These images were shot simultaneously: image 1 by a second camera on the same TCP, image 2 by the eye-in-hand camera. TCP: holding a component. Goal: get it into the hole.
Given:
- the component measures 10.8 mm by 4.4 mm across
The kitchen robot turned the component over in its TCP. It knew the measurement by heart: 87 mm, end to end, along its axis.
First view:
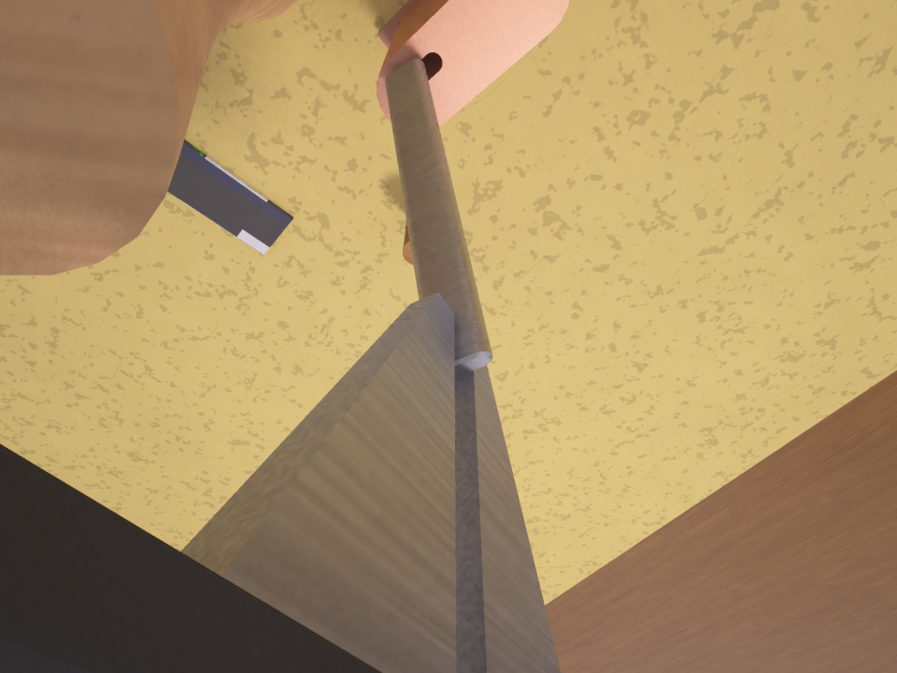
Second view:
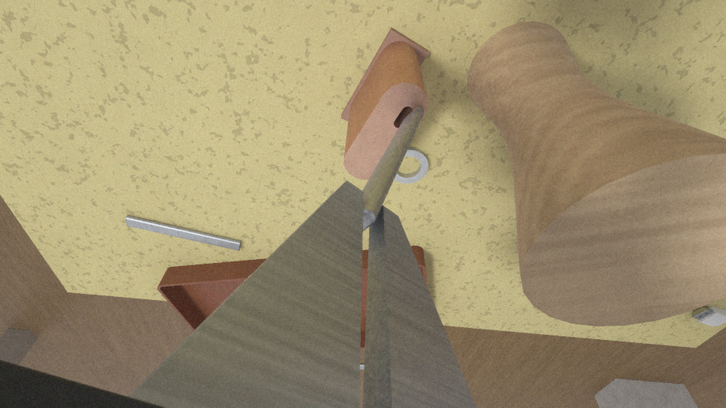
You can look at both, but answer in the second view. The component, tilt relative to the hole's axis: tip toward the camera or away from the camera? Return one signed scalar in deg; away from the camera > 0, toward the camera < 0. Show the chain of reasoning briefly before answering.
Tip at (413, 116)
50 mm back along its center line: (389, 163)
If it were straight, that would be at (425, 189)
The difference has a component of 26.2 px toward the camera
At about 2.47 px/mm, that's 26.2 / 2.47 = 10.6 mm
Its rear end leans asin(10.6 / 50) = 12° that way, so its tip points away from the camera
So: +12
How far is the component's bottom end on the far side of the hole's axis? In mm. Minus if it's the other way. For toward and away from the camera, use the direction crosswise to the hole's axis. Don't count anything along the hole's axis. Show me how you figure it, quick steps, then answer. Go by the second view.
The second view: tip at (413, 116), hole at (403, 117)
The first view: tip at (404, 73), hole at (423, 71)
Let g be the gap along the axis, d the offset away from the second view's camera, and s the offset to the right in the second view
s ≈ 4.5 mm
In the second view it looks 0.2 mm out along the axis: 0.47 g + 0.88 d - 0.03 s = 0.2
In the first view it looks 1.2 mm out along the axis: 0.28 g - 0.96 d + 0.06 s = 1.2
Solving: g = 1.6 mm, d = -0.5 mm
So: -0.5
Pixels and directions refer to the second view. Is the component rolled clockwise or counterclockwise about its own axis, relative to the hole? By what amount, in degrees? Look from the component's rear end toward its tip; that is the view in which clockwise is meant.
clockwise, 12 degrees
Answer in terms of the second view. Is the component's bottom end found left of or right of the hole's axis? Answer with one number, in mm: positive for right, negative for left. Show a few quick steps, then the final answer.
Tip at (413, 116), hole at (403, 117)
Gap along the axis ≈ 1.6 mm
Pushed straight in, it lands at (413, 114)
Its miss has a component of 10.5 px right
Scale that way ≈ 2.33 px/mm
Offset = 10.5 / 2.33 = 4.5 mm
So: +4.5
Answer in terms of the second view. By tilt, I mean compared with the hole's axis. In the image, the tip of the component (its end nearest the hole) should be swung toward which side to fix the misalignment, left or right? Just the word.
left
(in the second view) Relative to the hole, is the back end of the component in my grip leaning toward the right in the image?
No
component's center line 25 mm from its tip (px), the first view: (416, 134)
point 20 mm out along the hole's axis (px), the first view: (418, 99)
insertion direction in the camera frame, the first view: [0.03, -0.66, 0.75]
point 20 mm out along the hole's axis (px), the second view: (406, 141)
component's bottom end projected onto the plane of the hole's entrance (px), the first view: (405, 71)
